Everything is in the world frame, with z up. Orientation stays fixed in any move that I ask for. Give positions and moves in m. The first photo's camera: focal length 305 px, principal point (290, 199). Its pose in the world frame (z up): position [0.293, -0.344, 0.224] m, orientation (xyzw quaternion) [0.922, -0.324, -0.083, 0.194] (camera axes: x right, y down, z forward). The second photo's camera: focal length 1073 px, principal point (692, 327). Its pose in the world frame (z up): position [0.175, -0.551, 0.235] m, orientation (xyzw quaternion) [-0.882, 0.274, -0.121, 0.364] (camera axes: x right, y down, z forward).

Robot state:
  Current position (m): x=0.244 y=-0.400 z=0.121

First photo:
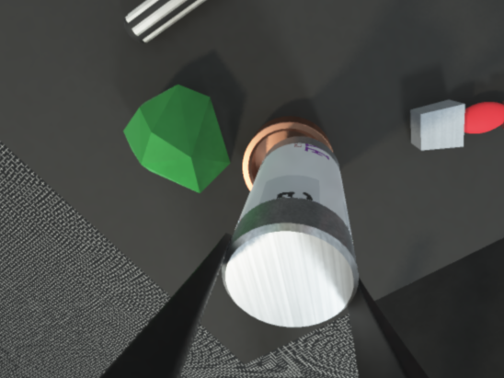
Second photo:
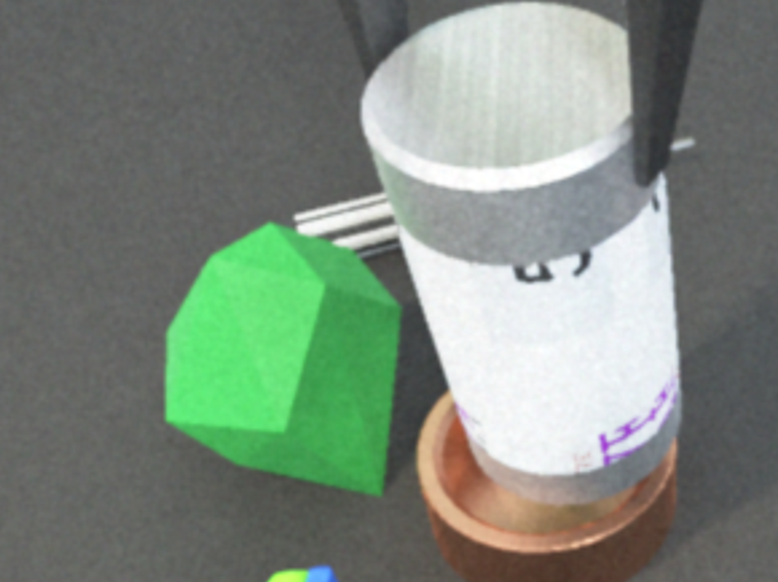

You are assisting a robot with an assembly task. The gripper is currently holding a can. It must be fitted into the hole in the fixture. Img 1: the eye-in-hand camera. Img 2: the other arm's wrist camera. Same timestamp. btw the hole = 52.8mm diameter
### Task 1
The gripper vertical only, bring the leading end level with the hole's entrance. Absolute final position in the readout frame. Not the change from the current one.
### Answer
x=0.244 y=-0.400 z=0.112
